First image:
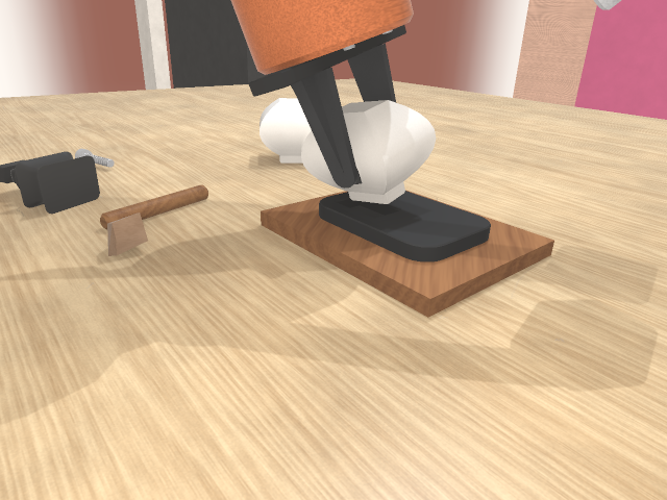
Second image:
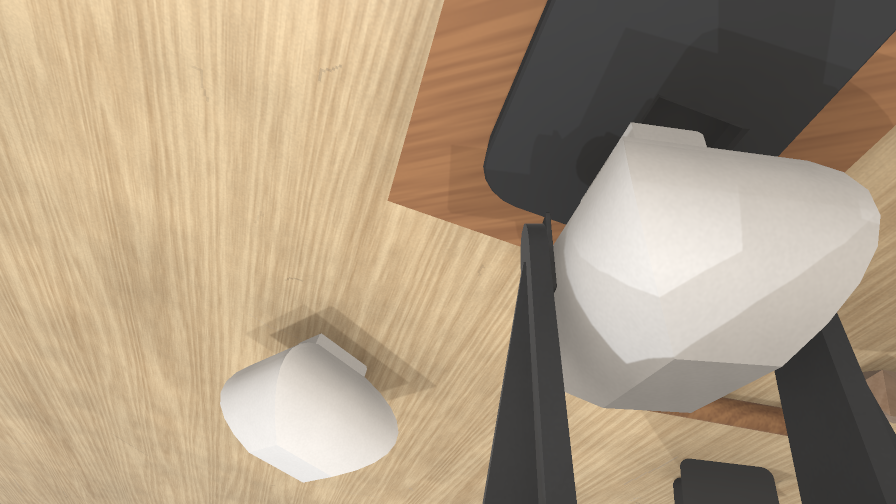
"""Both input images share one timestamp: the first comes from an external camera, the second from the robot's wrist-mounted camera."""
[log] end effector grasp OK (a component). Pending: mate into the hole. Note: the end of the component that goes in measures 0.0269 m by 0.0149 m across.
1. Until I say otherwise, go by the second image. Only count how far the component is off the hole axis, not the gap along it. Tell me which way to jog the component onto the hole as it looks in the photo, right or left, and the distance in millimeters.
Right, 5.1 millimeters
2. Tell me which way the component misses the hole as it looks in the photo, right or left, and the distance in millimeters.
Left, 5.1 millimeters
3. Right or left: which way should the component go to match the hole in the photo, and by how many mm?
Right, 5.1 mm
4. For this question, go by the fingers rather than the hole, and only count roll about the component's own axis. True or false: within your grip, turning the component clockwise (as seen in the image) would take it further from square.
True
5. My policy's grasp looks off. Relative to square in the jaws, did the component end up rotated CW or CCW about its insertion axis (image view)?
CW
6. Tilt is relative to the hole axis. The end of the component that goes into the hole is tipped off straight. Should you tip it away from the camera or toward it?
away
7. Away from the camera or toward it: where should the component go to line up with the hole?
Away from it
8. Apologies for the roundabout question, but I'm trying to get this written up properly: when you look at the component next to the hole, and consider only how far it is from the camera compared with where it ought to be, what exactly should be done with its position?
Move it farther from the camera
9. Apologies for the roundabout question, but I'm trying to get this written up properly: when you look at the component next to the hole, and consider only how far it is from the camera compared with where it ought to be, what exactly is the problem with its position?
It's too close to the camera
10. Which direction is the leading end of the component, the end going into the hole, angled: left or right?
left
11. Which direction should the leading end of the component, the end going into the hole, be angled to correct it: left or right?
right
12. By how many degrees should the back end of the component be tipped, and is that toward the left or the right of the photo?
6°, toward the left.
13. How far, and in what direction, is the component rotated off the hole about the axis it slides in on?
5 degrees counterclockwise
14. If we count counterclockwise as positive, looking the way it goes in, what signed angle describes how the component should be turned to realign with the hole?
-5°
